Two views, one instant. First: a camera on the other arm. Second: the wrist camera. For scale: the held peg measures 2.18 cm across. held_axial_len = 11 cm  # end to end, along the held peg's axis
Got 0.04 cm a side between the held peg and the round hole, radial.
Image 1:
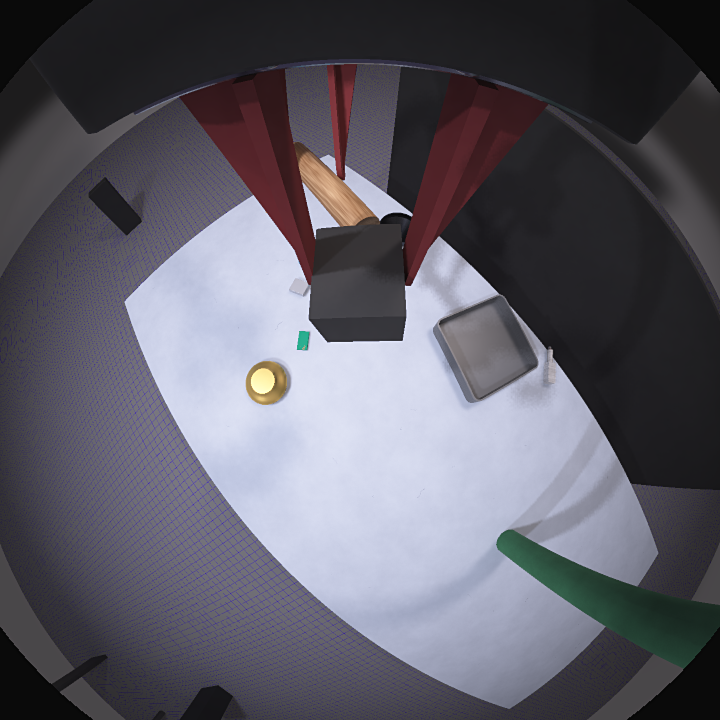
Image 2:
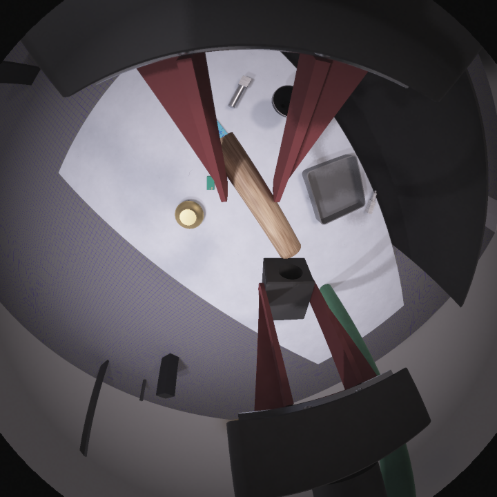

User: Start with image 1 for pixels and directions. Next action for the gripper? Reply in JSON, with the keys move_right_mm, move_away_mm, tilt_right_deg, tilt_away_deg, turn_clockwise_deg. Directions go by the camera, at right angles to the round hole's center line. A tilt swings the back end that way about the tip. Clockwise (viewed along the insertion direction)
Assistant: {"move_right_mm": -0.4, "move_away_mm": -10.6, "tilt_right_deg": 32, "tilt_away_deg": -2, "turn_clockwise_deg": 0}
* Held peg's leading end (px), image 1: (365, 229)
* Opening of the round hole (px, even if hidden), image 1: (364, 240)
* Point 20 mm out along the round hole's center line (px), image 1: (364, 214)
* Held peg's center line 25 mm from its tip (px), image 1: (344, 206)
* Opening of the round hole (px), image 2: (290, 271)
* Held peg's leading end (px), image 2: (290, 249)
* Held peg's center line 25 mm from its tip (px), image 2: (277, 228)
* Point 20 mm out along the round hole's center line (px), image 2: (293, 252)
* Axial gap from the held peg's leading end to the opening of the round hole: 16.5 mm
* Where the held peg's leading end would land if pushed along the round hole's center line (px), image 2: (288, 264)
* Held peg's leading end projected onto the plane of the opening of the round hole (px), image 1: (365, 251)
